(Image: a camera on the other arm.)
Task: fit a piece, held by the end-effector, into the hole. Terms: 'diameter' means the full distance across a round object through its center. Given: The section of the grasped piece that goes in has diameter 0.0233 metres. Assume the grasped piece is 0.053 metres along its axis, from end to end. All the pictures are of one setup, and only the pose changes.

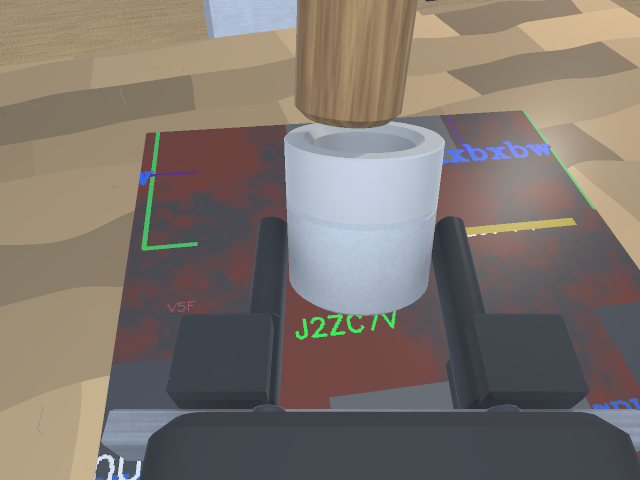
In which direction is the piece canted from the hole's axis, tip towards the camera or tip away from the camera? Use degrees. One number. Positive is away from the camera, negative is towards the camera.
3
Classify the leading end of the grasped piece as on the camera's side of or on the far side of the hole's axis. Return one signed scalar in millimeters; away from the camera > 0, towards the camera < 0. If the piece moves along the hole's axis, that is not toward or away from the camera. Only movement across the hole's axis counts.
-0.6
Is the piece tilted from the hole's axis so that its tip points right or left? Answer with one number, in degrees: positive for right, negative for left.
-4
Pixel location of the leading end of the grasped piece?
x=347, y=115
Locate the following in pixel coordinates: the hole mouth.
x=363, y=136
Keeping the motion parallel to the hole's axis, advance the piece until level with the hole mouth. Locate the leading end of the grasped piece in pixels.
x=346, y=136
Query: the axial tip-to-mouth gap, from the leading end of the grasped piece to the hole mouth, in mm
4.8

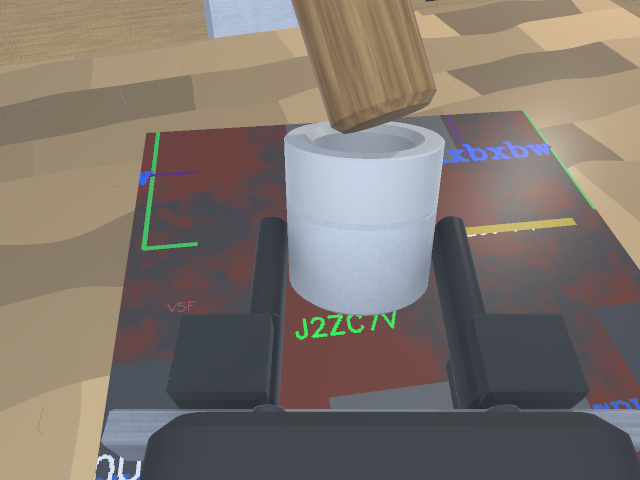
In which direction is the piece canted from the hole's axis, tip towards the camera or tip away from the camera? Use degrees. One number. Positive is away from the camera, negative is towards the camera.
-18
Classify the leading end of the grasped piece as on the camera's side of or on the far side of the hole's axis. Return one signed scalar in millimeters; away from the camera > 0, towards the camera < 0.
-2.4
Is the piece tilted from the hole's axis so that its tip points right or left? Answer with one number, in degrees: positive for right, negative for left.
20
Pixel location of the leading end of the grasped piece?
x=385, y=118
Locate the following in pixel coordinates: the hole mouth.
x=363, y=136
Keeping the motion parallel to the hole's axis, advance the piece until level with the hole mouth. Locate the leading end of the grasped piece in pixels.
x=384, y=139
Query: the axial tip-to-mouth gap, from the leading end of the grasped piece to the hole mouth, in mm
4.5

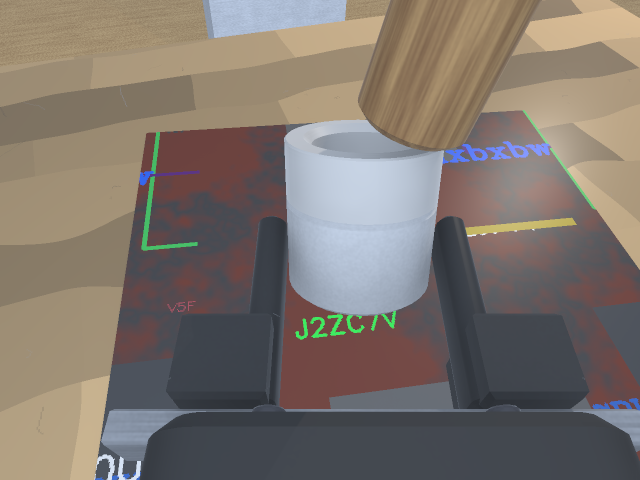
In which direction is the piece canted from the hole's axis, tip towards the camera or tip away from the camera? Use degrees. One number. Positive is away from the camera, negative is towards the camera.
14
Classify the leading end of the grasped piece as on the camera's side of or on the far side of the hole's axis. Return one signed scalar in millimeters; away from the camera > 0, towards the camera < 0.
-7.0
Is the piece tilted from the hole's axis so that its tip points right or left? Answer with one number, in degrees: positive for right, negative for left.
-17
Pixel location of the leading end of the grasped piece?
x=409, y=123
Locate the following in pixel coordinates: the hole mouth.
x=363, y=136
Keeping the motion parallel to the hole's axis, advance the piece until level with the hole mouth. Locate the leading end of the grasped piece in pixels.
x=407, y=146
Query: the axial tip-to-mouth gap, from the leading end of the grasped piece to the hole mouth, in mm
4.6

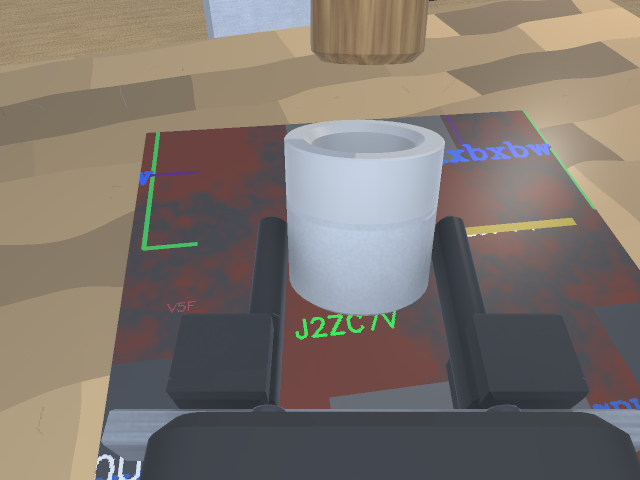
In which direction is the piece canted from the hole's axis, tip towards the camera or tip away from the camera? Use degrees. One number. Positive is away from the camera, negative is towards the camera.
0
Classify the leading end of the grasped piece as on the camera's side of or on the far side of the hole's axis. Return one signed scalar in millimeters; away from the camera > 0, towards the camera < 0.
0.0
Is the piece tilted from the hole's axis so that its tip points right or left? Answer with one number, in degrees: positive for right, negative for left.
0
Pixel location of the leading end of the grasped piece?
x=366, y=60
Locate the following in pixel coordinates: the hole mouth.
x=363, y=136
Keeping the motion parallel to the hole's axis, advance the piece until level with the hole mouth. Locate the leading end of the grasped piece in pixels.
x=363, y=136
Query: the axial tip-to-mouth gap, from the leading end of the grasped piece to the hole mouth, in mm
16.1

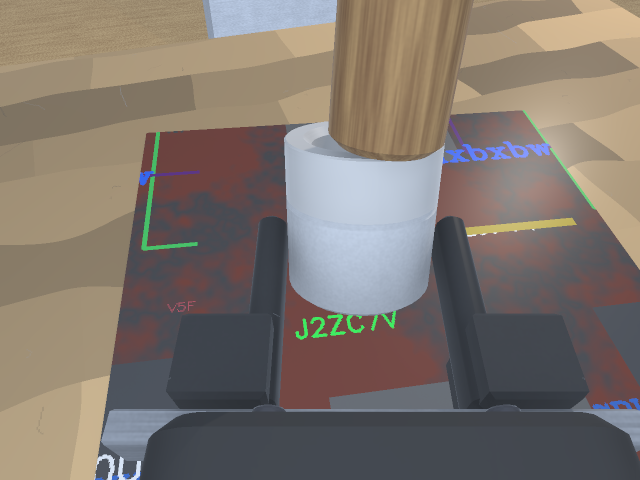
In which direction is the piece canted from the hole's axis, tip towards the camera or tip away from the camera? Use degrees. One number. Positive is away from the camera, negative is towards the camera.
4
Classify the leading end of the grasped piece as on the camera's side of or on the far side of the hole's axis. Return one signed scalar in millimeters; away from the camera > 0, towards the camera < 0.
-10.1
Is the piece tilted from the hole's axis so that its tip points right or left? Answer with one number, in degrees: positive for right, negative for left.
-4
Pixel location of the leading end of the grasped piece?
x=384, y=144
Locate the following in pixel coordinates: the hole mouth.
x=363, y=136
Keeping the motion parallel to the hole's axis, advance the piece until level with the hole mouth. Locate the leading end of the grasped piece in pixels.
x=384, y=149
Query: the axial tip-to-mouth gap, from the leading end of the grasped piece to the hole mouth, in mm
1.0

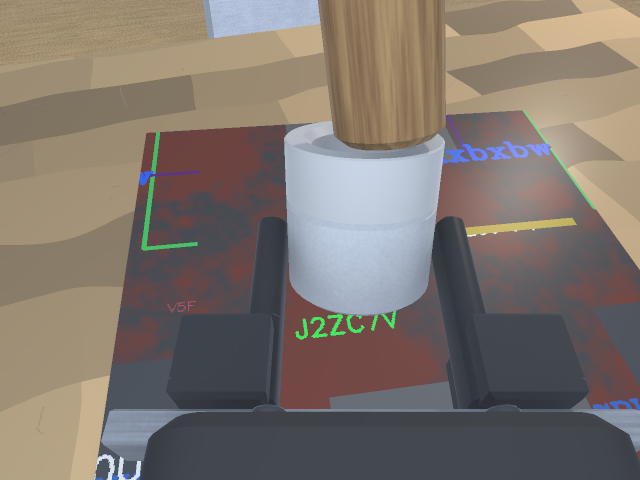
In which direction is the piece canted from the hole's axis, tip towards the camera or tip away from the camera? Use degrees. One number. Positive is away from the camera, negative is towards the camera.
2
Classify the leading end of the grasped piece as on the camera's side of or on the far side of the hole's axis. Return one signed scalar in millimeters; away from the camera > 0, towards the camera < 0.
-5.0
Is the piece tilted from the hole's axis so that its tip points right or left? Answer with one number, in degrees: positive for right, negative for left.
7
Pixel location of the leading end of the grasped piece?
x=389, y=136
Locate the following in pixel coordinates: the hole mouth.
x=363, y=136
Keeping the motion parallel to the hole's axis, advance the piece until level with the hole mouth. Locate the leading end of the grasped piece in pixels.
x=388, y=142
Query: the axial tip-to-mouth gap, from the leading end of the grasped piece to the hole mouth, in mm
1.4

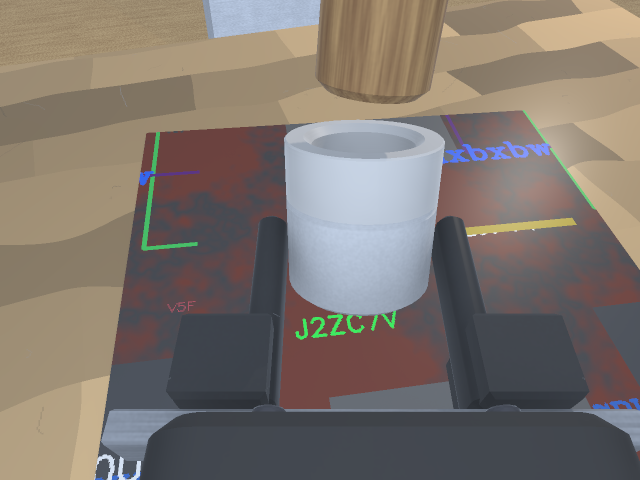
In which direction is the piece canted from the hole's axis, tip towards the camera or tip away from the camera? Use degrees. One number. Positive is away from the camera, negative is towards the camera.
5
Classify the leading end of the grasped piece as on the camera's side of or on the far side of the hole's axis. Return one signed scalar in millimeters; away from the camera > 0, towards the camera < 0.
-5.1
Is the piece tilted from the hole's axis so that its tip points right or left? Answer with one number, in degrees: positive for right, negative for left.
-5
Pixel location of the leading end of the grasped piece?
x=371, y=90
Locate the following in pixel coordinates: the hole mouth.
x=363, y=136
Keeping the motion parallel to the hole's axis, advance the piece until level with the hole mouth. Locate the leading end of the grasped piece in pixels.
x=368, y=142
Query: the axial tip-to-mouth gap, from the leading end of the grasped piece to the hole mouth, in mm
10.7

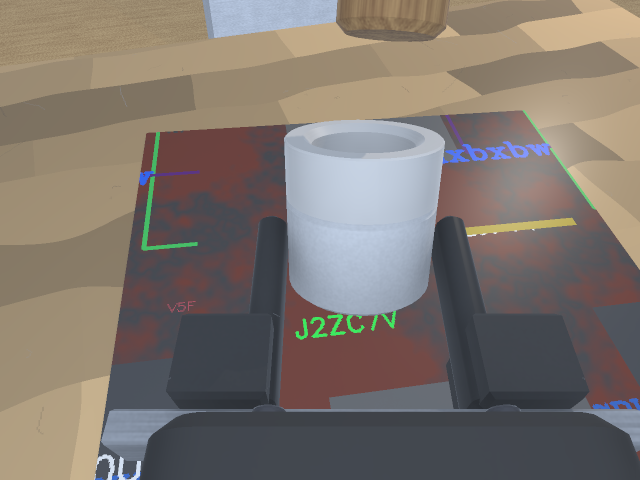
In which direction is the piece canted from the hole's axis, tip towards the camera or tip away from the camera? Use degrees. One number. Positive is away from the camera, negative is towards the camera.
-9
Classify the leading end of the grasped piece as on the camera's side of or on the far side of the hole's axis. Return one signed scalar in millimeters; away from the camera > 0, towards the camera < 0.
5.6
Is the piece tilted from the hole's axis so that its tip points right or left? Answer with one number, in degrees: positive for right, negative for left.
-3
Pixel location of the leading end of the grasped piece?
x=389, y=36
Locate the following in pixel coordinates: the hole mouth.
x=363, y=136
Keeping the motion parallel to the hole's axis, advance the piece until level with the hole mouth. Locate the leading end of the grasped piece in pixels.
x=383, y=131
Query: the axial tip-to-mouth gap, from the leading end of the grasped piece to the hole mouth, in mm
20.5
